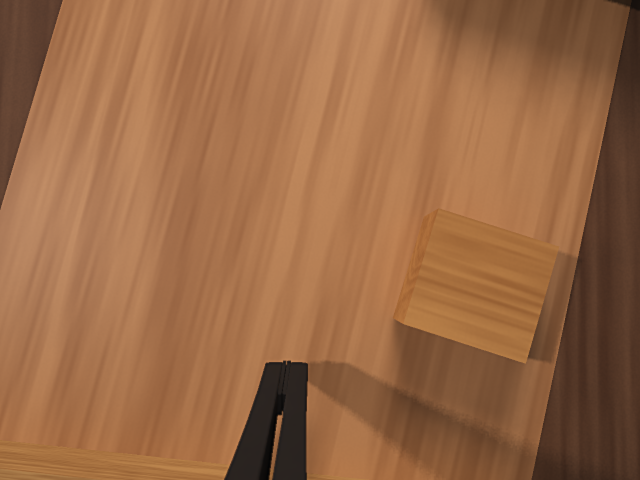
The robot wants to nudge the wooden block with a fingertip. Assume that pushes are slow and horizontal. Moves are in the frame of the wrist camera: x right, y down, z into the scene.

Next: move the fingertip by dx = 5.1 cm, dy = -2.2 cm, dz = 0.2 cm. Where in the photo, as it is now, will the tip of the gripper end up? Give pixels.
(445, 300)

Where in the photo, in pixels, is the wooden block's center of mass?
(470, 284)

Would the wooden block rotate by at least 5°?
No
